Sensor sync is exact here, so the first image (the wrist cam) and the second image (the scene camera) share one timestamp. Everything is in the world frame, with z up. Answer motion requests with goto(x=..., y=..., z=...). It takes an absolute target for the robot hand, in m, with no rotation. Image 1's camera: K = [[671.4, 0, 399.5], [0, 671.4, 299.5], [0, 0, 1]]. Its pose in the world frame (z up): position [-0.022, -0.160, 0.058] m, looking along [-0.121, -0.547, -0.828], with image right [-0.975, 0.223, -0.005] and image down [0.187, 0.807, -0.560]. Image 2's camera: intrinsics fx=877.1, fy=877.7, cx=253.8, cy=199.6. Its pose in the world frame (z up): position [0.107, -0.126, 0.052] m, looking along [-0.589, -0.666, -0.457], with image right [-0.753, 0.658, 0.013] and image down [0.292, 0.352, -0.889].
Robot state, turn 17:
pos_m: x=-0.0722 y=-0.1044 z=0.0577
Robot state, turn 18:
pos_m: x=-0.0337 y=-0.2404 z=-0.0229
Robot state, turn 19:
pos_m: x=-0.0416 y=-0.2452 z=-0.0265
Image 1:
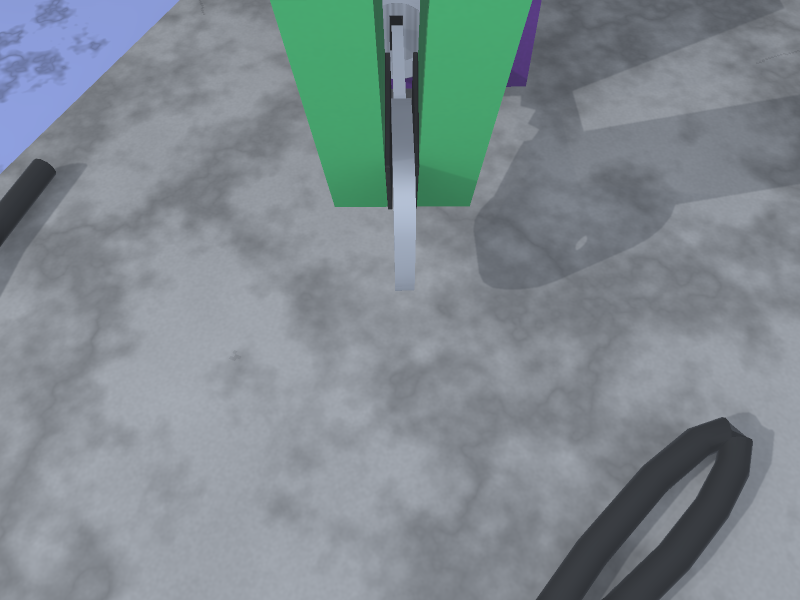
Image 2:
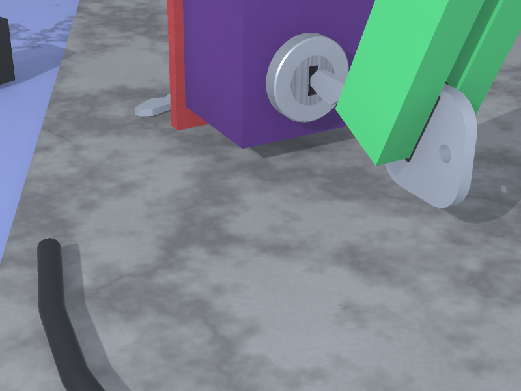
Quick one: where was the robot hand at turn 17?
x=-0.0722 y=-0.1044 z=0.0577
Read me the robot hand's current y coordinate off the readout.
-0.2452
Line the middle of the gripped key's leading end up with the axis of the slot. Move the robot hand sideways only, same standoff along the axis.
goto(x=-0.0414, y=-0.2452, z=-0.0266)
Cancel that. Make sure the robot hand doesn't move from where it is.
goto(x=-0.0416, y=-0.2452, z=-0.0265)
